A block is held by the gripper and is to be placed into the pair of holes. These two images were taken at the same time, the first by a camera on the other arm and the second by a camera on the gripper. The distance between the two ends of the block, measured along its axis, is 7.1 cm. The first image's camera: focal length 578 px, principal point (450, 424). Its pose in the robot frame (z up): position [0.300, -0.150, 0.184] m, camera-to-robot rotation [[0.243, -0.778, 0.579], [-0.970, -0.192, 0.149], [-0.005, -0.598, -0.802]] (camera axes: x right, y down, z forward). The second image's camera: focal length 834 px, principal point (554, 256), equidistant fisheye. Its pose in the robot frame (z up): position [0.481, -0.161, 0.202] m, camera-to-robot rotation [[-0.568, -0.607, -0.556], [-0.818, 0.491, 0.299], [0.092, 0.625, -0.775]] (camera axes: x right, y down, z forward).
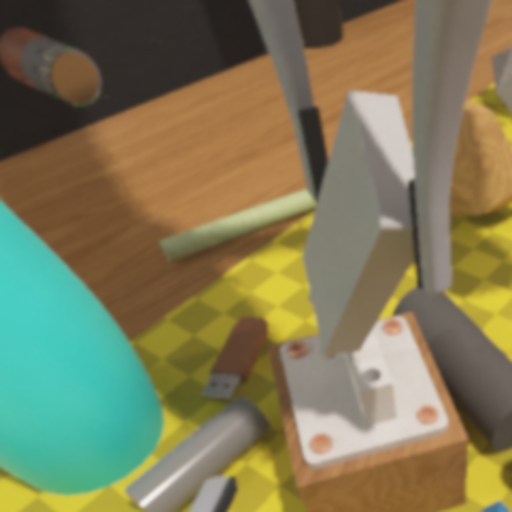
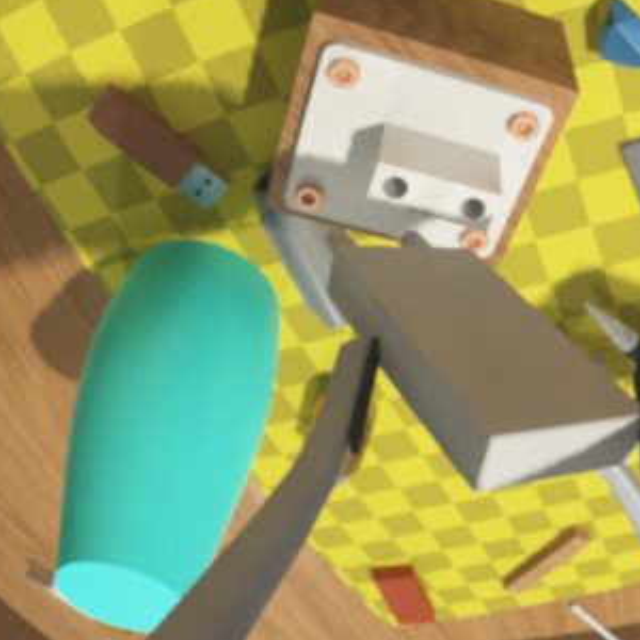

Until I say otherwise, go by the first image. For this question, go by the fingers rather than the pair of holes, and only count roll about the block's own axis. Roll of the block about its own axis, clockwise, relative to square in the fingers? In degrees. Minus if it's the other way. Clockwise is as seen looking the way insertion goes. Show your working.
Across its tip, its midline runs from (313, 326) to (329, 325)
Square in the fingers, that would run from (314, 328) to (329, 323)
So it's rolled about 14° clockwise
So: 14
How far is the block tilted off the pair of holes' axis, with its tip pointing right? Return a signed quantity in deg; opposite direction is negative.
-17
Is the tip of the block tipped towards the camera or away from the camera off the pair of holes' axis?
away
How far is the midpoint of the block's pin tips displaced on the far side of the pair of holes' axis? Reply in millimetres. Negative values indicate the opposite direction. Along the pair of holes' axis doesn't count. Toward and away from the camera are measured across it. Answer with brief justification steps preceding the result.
The first image: tip at (321, 325), pair of holes at (364, 354)
The second image: tip at (372, 238), pair of holes at (434, 198)
Let g be the gap along the axis, d the offset away from the first image's camera, and s the offset to the right in the first image
s ≈ -10.4 mm
In the first image it looks 10.2 mm out along the axis: 0.7 g + 0.72 d + 0.03 s = 10.2
In the second image it looks -12.2 mm across the axis (right is positive): -0.94 d + 0.33 s = -12.2
Solving: g = 5.4 mm, d = 9.3 mm
So: 9.3
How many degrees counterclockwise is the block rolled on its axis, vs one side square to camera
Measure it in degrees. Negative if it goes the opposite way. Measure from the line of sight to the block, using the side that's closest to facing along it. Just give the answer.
31
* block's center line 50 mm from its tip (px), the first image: (363, 224)
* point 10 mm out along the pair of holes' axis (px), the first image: (360, 329)
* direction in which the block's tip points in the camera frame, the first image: [-0.37, 0.29, 0.88]
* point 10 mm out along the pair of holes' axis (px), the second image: (433, 227)
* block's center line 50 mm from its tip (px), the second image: (495, 374)
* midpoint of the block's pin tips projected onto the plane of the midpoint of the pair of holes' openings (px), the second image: (375, 222)
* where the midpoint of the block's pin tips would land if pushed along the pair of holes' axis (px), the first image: (325, 339)
